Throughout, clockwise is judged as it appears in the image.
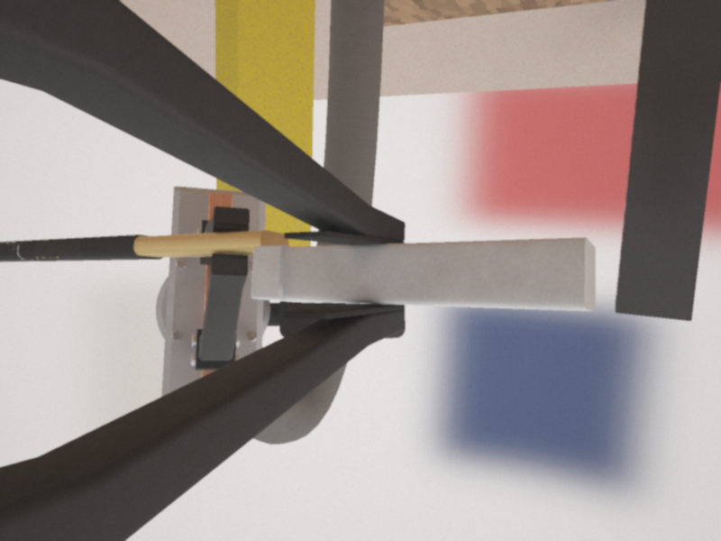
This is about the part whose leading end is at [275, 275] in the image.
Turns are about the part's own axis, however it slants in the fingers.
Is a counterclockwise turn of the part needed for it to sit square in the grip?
yes

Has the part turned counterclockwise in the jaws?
no
